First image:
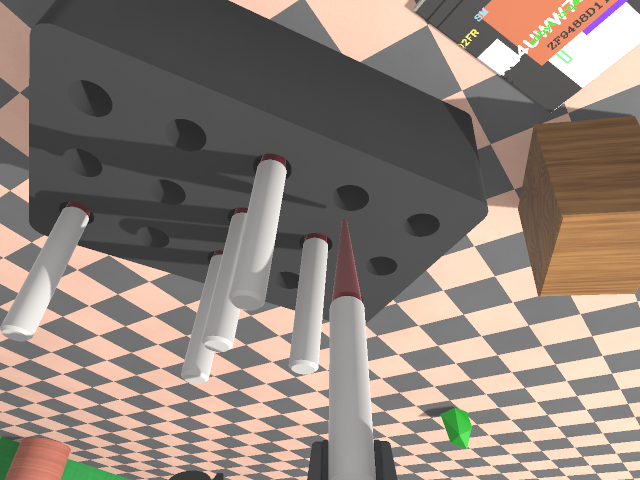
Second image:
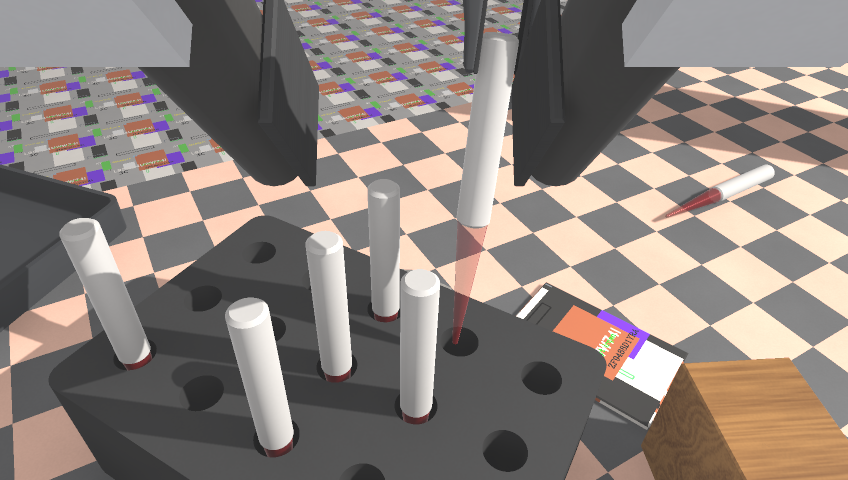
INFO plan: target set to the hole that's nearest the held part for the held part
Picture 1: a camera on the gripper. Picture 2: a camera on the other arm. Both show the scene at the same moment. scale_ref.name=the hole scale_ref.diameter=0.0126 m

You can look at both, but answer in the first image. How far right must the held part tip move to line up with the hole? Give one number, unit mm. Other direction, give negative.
+1.6
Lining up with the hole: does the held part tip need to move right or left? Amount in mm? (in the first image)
Right, 1.6 mm
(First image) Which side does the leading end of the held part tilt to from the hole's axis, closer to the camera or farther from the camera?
Farther
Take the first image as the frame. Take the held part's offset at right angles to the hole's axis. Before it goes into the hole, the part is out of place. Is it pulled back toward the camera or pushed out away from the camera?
Pushed out
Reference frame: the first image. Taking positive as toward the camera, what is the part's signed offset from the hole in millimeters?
-5.4 mm
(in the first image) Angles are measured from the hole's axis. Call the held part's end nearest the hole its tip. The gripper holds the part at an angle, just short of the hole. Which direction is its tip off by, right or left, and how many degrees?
Left, 3.0 degrees
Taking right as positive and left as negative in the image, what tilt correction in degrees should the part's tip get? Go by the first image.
3.0°
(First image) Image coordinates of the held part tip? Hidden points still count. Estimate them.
(344,220)
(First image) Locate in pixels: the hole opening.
(350,198)
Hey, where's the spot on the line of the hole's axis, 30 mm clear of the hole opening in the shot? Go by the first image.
(346,270)
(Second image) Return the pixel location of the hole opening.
(459,341)
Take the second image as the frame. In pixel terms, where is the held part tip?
(454,342)
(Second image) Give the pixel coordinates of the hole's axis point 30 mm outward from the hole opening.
(466,273)
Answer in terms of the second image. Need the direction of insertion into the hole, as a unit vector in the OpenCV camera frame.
[-0.03, 0.77, 0.64]
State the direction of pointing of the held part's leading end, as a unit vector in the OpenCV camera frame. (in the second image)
[-0.10, 0.90, 0.43]
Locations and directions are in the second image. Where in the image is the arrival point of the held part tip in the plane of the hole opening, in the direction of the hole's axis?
(453,353)
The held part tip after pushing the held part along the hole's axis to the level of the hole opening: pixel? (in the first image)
(345,208)
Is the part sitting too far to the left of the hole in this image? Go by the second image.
Yes
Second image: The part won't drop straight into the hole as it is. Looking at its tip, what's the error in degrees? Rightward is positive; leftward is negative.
-2.3°
